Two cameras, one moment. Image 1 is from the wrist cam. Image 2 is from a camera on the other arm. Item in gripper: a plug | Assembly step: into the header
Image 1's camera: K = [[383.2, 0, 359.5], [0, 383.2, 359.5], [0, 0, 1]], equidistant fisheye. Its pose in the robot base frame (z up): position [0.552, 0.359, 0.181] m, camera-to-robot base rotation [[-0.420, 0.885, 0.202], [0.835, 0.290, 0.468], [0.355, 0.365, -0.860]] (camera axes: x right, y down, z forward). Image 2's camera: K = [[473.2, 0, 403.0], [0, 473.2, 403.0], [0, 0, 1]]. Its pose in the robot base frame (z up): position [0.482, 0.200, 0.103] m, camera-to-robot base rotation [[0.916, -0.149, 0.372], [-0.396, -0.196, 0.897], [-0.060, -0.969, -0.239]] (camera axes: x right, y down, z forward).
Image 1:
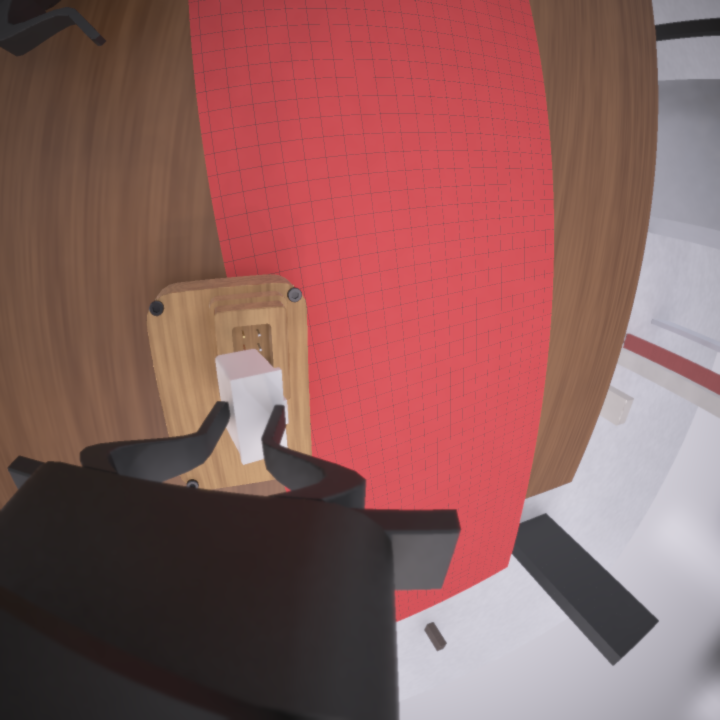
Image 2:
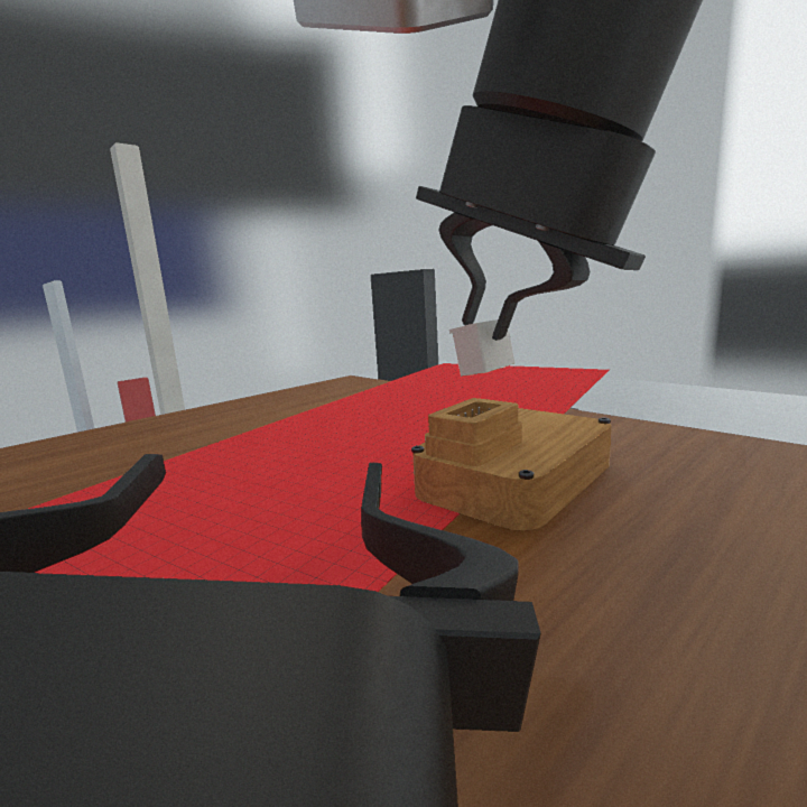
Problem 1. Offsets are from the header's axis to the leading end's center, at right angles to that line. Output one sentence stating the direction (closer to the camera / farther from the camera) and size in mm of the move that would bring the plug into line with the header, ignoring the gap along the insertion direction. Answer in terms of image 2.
Move it 2.0 mm farther from the camera.
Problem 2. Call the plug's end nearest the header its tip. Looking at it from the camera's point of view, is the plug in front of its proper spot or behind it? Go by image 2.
front
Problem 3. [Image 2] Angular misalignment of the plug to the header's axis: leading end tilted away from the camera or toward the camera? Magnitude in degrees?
Toward, 6 degrees
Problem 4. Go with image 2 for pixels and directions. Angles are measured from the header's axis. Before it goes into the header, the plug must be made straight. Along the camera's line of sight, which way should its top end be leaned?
Toward the camera
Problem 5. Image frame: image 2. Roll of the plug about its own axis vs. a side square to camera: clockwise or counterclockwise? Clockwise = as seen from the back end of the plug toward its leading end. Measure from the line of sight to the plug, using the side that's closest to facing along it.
Clockwise
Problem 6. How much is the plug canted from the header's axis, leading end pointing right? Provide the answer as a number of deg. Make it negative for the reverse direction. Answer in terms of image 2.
+9
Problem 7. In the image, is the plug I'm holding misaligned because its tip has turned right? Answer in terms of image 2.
Yes
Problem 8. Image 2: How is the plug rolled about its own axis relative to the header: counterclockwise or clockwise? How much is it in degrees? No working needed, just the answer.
0 degrees
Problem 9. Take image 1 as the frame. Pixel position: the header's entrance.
(254, 359)
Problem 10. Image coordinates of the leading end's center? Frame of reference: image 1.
(240, 388)
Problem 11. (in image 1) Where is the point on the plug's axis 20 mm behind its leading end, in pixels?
(258, 416)
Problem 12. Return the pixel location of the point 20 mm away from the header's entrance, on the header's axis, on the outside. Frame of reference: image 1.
(260, 381)
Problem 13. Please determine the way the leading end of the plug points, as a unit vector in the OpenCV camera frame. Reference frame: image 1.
[-0.53, -0.34, 0.78]
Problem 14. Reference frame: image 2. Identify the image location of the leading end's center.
(488, 369)
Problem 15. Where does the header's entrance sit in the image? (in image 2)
(474, 409)
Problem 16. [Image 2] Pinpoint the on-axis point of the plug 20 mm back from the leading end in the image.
(480, 327)
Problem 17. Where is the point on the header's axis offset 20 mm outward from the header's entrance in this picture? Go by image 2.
(473, 368)
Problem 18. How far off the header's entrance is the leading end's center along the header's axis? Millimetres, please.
19.4 mm
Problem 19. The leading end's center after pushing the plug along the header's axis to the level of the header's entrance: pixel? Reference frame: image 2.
(489, 409)
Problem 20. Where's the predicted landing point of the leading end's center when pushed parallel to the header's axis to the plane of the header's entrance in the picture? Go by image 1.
(236, 366)
